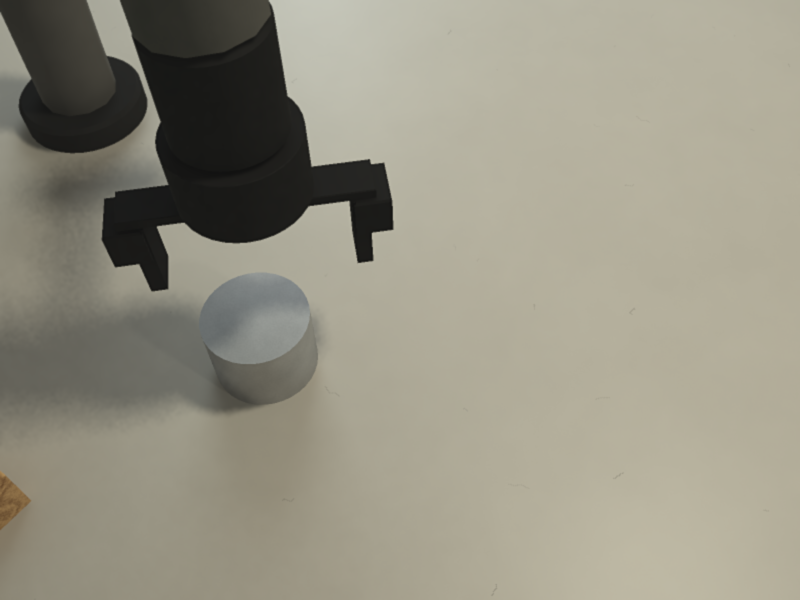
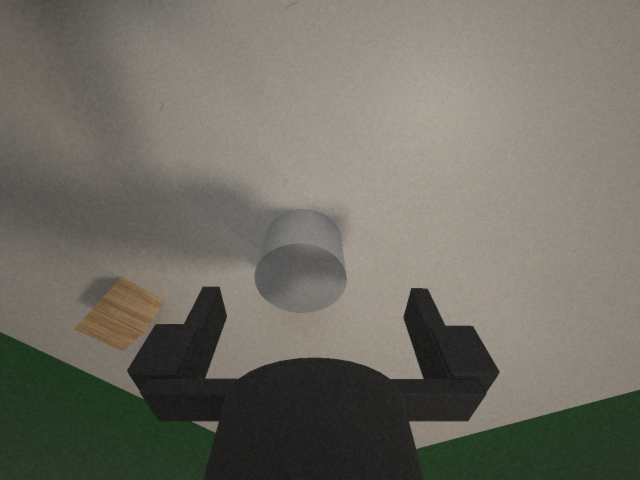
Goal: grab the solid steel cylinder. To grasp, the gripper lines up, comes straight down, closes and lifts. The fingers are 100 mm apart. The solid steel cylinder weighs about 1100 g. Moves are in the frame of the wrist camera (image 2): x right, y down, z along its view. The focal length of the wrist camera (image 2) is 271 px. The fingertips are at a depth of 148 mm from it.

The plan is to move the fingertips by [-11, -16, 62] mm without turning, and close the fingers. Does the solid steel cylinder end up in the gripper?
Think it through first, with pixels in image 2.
Open fingertips: [237, 262] and [367, 263]
Their height above the table: 18 mm
Way in: clear.
The fingers overlap it by 28 mm from their tips.
Width at the pads: 61 mm
Once gripped, the pads press on it head-on.
Weight: about 1100 g
Center of mass: [302, 260], 7 mm horizontally from the middle of where it's gripped
The pads can hold that.
Answer: Yes

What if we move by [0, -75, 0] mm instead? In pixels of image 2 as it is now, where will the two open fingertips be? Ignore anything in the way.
[223, 164] and [407, 166]
